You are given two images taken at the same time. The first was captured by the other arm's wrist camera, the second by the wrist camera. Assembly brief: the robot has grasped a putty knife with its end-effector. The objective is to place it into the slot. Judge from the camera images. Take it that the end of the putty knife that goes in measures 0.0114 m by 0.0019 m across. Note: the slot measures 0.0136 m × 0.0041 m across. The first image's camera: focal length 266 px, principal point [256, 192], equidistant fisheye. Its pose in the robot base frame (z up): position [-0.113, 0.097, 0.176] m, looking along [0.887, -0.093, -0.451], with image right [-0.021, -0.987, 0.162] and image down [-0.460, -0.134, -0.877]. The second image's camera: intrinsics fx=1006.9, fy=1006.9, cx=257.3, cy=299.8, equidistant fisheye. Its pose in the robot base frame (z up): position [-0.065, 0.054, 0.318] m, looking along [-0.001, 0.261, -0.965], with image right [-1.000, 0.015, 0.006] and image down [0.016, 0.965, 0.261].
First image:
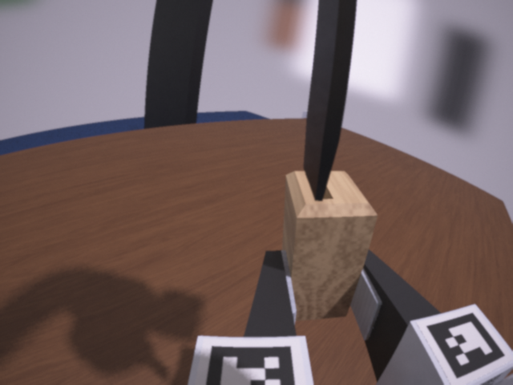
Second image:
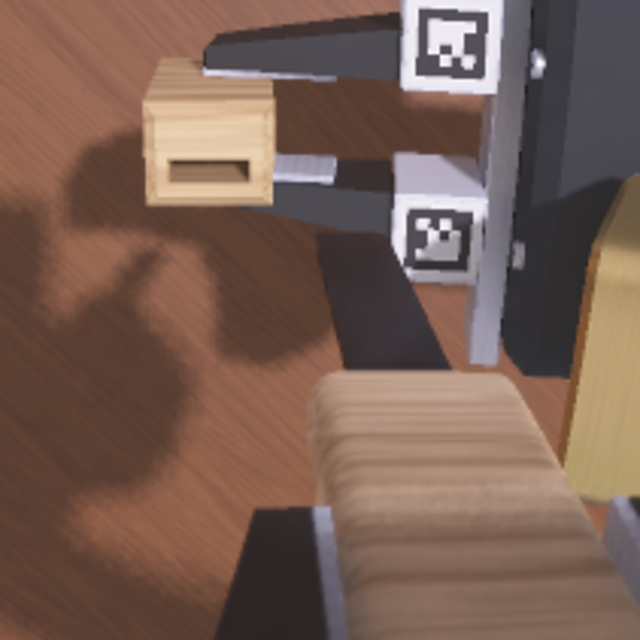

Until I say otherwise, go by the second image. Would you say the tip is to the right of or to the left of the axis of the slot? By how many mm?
Right, 21.9 mm
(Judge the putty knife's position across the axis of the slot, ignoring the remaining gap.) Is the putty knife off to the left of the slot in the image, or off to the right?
It's off to the right.
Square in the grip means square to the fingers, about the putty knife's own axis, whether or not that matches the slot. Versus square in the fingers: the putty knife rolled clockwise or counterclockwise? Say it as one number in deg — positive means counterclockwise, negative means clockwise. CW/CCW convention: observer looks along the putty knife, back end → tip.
-1
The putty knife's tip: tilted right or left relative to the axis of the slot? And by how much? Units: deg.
Left, 1 degree
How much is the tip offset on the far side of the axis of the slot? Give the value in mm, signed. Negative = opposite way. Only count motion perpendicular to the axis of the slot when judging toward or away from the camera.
8.8
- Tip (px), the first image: [311, 182]
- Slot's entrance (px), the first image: [318, 185]
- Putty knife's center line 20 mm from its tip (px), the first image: [331, 35]
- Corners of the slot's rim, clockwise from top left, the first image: [304, 174], [320, 173], [333, 199], [315, 199]
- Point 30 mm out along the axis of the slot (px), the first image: [326, 54]
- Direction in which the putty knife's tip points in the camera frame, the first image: [-0.07, 0.88, 0.47]
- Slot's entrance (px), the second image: [208, 171]
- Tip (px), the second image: [349, 235]
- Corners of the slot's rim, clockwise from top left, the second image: [167, 159], [249, 159], [249, 182], [168, 183]
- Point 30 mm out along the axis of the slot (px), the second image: [200, 237]
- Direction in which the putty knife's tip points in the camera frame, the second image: [-0.02, -0.35, 0.94]
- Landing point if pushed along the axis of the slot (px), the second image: [343, 210]
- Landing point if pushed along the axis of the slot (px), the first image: [304, 246]
